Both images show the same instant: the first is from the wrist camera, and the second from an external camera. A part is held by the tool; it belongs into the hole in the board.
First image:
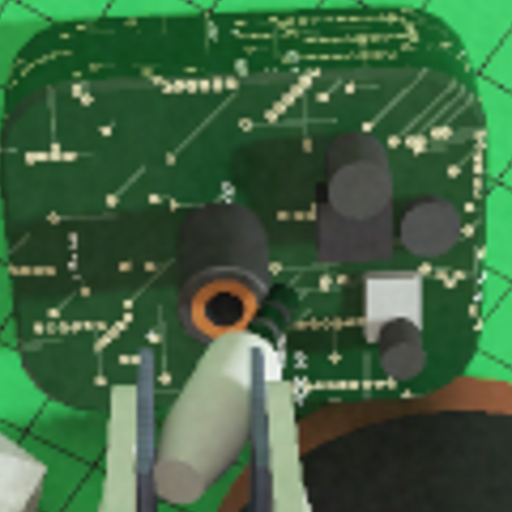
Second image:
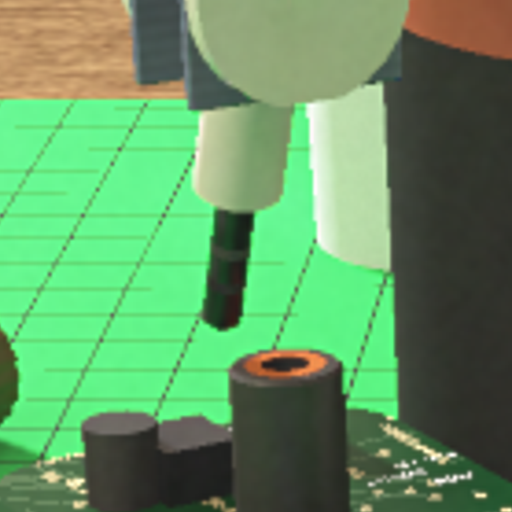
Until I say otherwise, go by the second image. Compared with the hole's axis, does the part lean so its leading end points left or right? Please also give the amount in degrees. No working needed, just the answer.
8.8° left
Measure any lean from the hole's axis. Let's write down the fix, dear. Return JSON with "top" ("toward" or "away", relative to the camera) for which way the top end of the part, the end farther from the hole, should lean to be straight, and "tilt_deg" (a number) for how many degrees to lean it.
{"top": "away", "tilt_deg": 16.6}
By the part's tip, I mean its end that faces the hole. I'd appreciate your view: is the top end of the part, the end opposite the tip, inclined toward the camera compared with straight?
Yes
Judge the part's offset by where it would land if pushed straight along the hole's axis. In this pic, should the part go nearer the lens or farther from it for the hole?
Nearer
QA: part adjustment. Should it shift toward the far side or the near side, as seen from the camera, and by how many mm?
Near side, 4.3 mm
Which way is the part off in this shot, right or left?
It's off to the left.
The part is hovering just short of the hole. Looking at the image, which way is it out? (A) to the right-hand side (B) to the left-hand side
B
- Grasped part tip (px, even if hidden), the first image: (284, 295)
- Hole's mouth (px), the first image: (224, 309)
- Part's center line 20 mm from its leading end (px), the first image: (225, 397)
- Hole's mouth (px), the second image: (285, 364)
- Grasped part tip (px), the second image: (220, 323)
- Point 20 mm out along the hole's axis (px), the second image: (273, 139)
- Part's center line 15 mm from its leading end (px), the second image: (239, 177)
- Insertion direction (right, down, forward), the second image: [0.01, 0.93, 0.38]
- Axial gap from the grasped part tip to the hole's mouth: 2.6 mm
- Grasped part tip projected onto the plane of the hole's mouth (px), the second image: (222, 351)
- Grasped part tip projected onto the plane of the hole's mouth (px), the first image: (283, 282)
